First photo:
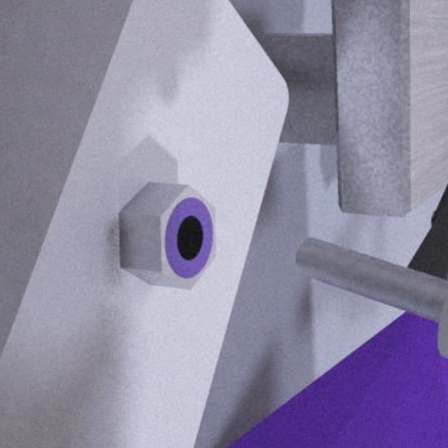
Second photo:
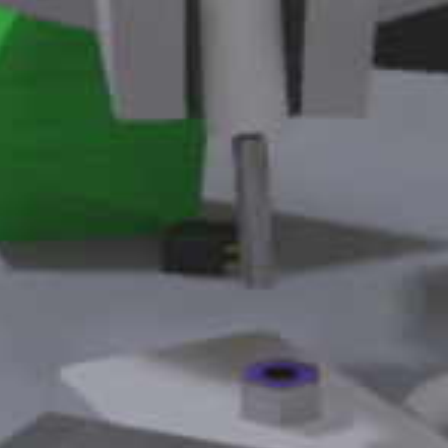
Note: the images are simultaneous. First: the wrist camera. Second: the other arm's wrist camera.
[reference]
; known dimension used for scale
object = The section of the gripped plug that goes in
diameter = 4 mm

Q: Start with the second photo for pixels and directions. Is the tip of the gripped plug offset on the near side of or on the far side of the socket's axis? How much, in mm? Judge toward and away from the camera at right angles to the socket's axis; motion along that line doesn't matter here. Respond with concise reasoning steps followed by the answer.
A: The second photo: leading end at (260, 289), socket at (280, 373)
The first photo: leading end at (301, 254), socket at (190, 238)
Let g be the gap along the axis, d the offset away from the second photo's camera, and s the offset to the right in the second photo
s ≈ -2.4 mm
In the second photo it looks 9.9 mm out along the axis: 0.93 g + 0.37 d = 9.9
In the first photo it looks 11.1 mm out along the axis: 0.83 g - 0.42 d - 0.38 s = 11.1
Solving: g = 11.4 mm, d = -1.8 mm
=> 1.8 mm to the near side
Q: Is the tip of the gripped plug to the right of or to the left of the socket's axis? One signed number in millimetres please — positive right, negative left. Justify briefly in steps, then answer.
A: Leading end at (260, 289), socket at (280, 373)
Gap along the axis ≈ 11.4 mm
Pushed straight in, it lands at (260, 379)
Its miss has a component of 19.5 px left
Scale that way ≈ 8.19 px/mm
Offset = 19.5 / 8.19 = 2.4 mm
=> -2.4
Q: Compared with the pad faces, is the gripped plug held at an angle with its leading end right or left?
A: right
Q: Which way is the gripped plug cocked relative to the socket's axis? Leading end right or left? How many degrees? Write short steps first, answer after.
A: Leading end at (260, 289)
30 mm back along its center line: (240, 26)
If it were straight, that would be at (258, 26)
The difference has a component of 19.8 px left
At about 9.01 px/mm, that's 19.8 / 9.01 = 2.2 mm
Its back end leans asin(2.2 / 30) = 4° that way, so its leading end points right
=> 4 degrees right
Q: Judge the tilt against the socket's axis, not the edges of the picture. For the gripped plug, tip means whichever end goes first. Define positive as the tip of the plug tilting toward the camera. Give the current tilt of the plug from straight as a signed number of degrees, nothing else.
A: 12
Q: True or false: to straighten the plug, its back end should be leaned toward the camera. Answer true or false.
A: true
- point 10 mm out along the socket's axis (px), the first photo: (276, 246)
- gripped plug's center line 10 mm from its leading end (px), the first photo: (386, 282)
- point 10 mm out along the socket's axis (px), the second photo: (280, 296)
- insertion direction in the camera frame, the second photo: [-0.02, 0.93, 0.38]
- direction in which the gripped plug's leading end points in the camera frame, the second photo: [0.07, 0.98, 0.18]
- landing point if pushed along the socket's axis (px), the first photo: (205, 244)
